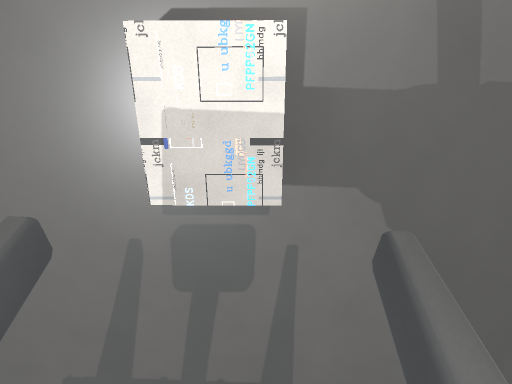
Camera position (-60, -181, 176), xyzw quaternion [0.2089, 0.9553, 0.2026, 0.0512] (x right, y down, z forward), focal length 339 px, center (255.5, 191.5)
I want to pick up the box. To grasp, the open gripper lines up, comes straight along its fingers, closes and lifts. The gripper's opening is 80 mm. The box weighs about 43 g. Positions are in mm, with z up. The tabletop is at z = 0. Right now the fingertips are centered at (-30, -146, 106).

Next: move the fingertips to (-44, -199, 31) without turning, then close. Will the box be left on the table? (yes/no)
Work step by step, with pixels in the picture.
Open fingertips: (99, 8) and (309, 17)
Their height above the table: 31 mm
Way in: clear.
The fingers overlap it by 9 mm from their tips.
Width at the pads: 60 mm
Once gripped, the pads press on it head-on.
Weight: about 43 g
Center of mass: (216, 113)
The pads can hold that.
Answer: no
